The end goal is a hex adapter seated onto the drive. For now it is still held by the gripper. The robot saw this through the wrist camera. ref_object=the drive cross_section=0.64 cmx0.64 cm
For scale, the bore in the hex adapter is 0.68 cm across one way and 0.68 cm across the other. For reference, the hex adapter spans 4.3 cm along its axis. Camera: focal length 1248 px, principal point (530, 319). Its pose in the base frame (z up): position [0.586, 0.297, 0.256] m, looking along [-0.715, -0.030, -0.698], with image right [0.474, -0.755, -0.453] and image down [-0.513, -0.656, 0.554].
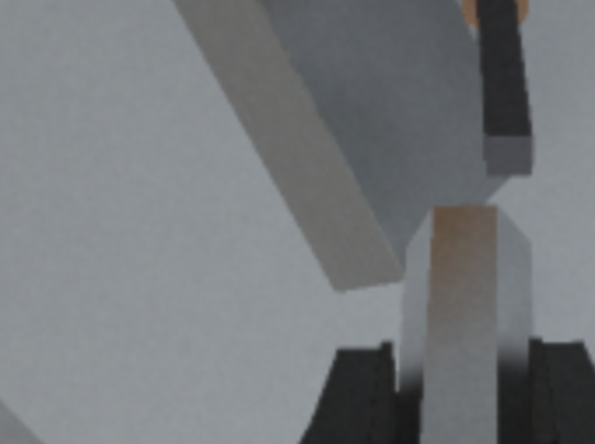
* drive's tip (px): (509, 156)
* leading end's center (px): (469, 242)
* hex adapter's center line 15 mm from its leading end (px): (466, 341)
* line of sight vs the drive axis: 32 deg
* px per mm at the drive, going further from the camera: 6.3

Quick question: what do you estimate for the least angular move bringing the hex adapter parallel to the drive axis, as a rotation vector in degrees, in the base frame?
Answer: [-2, 8, 5]

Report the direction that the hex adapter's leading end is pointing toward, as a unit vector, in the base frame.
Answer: [-0.10, 0.48, -0.87]

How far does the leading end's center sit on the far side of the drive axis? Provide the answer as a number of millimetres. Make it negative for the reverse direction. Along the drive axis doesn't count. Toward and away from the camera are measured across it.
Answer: -5.9

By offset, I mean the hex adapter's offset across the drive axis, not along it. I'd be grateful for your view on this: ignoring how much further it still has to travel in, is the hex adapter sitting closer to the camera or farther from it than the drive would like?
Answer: closer

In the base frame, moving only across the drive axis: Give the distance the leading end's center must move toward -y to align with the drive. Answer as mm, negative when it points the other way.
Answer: +7.4

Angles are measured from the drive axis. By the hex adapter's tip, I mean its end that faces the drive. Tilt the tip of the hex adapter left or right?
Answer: Left

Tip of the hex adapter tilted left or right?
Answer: Right

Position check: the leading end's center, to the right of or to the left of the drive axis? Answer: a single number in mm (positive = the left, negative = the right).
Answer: +5.7

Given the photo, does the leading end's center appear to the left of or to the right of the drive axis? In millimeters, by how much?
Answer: 5.7 mm left

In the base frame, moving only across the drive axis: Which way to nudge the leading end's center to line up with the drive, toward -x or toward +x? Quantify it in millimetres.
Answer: 2.1 mm -x

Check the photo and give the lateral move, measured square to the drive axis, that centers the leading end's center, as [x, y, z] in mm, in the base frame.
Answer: [-2.1, -7.4, -3.0]

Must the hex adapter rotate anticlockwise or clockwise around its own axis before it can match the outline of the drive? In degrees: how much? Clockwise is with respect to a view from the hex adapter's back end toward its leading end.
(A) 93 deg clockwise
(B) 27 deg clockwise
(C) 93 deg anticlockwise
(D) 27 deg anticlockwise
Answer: D

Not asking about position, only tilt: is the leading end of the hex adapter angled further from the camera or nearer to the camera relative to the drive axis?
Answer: nearer

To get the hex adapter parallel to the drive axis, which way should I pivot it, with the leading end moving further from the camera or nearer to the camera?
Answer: further
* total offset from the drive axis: 8.3 mm
